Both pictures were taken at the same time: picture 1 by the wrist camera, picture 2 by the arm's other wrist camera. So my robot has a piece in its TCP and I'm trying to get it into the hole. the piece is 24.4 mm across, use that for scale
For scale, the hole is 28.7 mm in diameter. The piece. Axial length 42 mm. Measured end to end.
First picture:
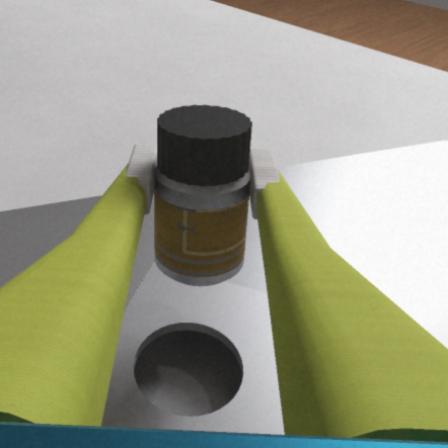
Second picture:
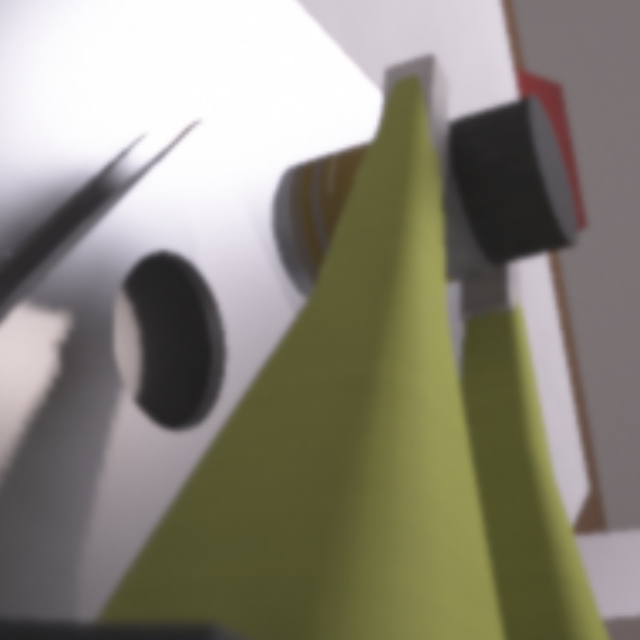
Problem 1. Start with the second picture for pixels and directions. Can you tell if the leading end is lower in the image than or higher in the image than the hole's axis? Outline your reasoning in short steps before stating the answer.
Leading end at (304,239), hole at (174,340)
Gap along the axis ≈ 18.5 mm
Pushed straight in, it lands at (211,254)
Its miss has a component of 80.7 px toward the top of the picture
Scale that way ≈ 6.17 px/mm
Offset = 80.7 / 6.17 = 13.1 mm
Answer: Higher
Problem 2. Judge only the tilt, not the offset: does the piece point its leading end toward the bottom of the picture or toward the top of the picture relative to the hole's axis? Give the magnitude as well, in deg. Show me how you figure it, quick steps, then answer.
Leading end at (304,239)
30 mm back along its center line: (479,191)
If it were straight, that would be at (481,210)
The difference has a component of 19.4 px toward the top of the picture
At about 6.71 px/mm, that's 19.4 / 6.71 = 2.9 mm
Its rear end leans asin(2.9 / 30) = 6° that way, so its leading end points toward the bottom of the picture
Answer: Down, 6°
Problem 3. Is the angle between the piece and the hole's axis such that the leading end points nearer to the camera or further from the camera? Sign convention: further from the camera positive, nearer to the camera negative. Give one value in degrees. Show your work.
If it were straight, the piece would be seen about 61° from end-on
It's seen about 64° from end-on
Its rear end leans 64 - 61 = 3° further from the camera, so its leading end points nearer to the camera
Answer: -3
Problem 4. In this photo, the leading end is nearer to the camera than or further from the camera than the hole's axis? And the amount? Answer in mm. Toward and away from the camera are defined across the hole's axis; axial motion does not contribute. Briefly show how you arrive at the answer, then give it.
The second picture: leading end at (304,239), hole at (174,340)
The first picture: leading end at (199,262), hole at (188,365)
Let g be the gap along the axis, d the offset away from the second picture's camera, and s the offset downward in the second picture
s ≈ -13.1 mm
In the second picture it looks 22.4 mm out along the axis: 0.79 g + 0.61 d + 0.04 s = 22.4
In the first picture it looks 0.4 mm across the axis (right is positive): 0.71 d + 0.71 s = 0.4
Solving: g = 18.5 mm, d = 13.7 mm
Answer: Further, 13.7 mm
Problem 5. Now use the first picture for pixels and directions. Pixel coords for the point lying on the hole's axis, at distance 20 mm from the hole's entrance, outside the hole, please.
(193,310)
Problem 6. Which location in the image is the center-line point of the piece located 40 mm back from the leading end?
(204,127)
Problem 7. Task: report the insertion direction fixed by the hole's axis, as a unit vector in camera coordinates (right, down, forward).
[-0.07, 0.87, 0.49]
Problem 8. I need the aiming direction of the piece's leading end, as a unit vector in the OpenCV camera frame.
[-0.03, 0.92, 0.40]
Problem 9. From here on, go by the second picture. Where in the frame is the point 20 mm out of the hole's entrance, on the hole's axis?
(282,329)
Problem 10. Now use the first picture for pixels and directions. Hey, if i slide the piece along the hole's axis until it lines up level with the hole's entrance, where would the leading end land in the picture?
(194,310)
